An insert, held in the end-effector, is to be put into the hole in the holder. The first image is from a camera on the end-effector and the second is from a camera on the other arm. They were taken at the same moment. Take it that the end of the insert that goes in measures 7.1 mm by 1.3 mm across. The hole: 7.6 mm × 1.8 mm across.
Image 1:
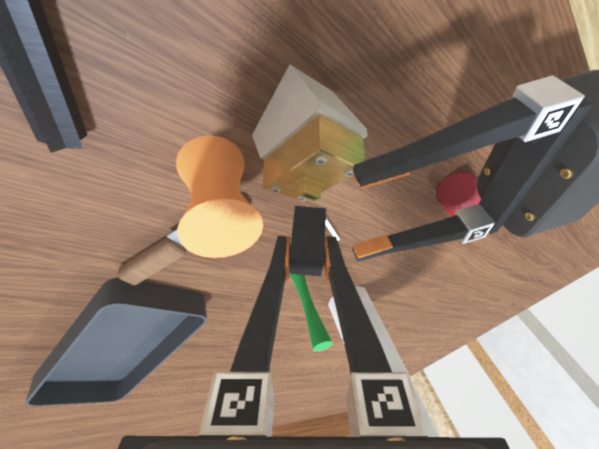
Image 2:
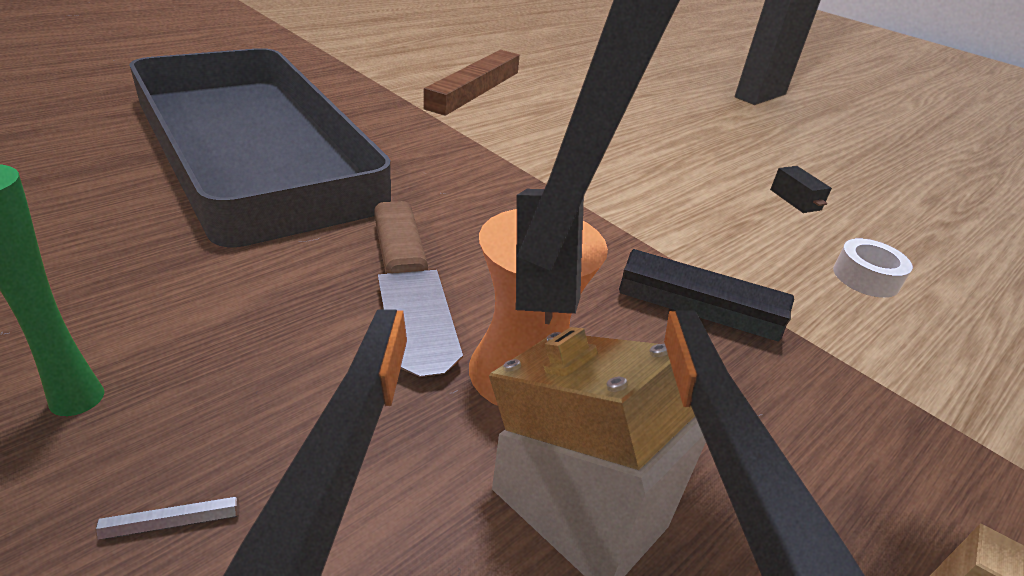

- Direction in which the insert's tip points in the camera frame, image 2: [-0.01, 0.97, 0.25]
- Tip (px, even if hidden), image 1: (310, 208)
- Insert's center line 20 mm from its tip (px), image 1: (307, 239)
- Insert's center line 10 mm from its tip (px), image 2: (549, 286)
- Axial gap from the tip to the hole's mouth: 5.6 mm
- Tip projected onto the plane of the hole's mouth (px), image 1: (310, 199)
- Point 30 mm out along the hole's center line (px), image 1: (310, 250)
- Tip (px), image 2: (548, 320)
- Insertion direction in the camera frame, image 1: [0.01, -0.94, 0.33]
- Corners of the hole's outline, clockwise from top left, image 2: (553, 341), (571, 330), (575, 330), (558, 342)
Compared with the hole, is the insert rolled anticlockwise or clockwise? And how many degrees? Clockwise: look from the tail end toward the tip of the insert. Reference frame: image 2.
36 degrees anticlockwise
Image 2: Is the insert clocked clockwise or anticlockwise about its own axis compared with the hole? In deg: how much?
36 degrees anticlockwise
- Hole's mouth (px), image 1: (310, 196)
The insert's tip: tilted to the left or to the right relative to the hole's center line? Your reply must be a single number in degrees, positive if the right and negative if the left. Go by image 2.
-16
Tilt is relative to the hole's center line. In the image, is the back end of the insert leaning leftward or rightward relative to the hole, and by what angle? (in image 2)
Rightward, 16°
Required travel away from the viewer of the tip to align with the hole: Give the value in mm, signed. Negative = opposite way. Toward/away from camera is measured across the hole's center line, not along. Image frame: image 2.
-0.4
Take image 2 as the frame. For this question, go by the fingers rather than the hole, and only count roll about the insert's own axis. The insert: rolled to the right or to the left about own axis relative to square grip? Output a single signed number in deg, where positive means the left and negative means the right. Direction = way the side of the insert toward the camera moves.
+2
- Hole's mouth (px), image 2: (564, 336)
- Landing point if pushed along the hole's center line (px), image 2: (553, 338)
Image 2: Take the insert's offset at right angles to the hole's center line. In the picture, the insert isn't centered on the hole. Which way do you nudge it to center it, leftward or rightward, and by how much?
Rightward, 3.2 mm
